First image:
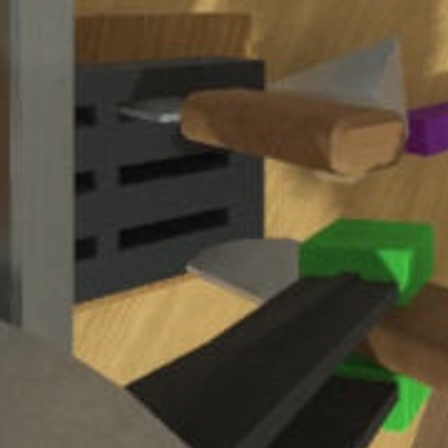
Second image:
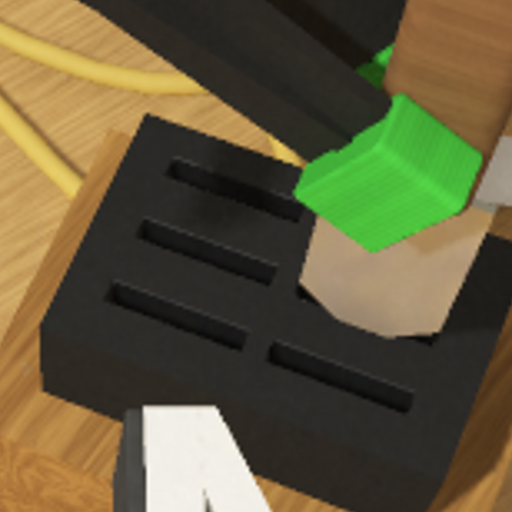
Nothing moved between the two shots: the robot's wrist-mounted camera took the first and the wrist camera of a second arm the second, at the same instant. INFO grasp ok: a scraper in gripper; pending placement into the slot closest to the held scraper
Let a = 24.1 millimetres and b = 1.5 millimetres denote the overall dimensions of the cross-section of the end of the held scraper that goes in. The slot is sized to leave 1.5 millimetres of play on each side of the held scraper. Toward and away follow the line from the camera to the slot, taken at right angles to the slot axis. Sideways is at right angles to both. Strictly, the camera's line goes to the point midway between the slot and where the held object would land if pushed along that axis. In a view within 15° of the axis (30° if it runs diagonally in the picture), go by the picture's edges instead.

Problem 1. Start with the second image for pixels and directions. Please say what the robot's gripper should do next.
It's lined up and straight, so push it straight in.

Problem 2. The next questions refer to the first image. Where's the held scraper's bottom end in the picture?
x=222, y=246

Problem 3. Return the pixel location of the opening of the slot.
x=177, y=227

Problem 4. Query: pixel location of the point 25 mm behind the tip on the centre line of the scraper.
x=283, y=271

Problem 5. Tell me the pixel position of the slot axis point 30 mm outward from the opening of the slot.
x=241, y=253

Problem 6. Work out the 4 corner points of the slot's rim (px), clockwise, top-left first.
x=119, y=230, x=229, y=206, x=229, y=223, x=119, y=250

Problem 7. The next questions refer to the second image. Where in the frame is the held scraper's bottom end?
x=361, y=326

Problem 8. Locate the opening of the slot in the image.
x=340, y=376

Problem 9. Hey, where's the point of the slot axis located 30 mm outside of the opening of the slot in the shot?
x=369, y=294

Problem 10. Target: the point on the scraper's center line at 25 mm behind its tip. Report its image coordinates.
x=390, y=249

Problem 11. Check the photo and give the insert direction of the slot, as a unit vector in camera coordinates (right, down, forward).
[0.04, 0.38, 0.93]

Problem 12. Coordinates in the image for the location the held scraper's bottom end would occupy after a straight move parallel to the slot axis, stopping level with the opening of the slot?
x=341, y=380

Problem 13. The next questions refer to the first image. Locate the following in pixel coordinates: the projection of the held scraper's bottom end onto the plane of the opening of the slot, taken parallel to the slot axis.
x=179, y=228

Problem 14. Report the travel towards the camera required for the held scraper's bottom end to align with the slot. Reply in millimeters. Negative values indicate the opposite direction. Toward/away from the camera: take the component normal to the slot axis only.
0.8
